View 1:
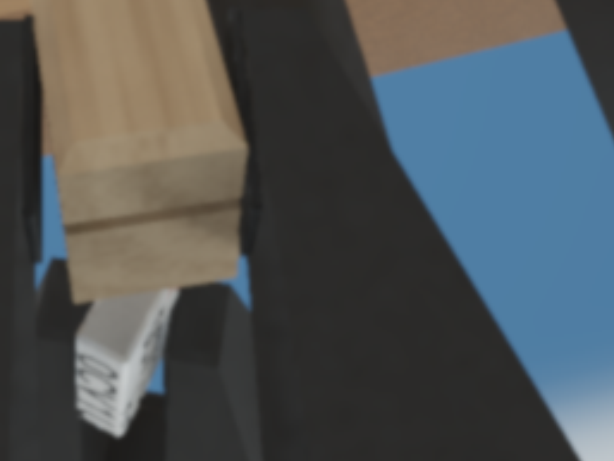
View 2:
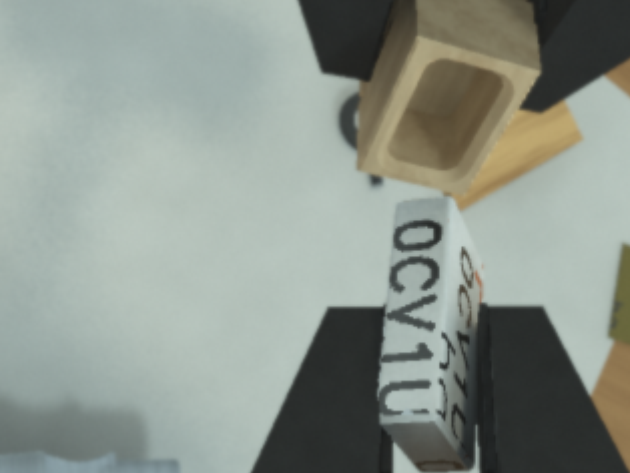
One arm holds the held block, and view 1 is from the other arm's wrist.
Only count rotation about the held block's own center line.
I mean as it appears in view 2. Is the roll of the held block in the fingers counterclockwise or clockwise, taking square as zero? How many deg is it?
counterclockwise, 17°
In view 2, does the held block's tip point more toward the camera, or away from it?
away
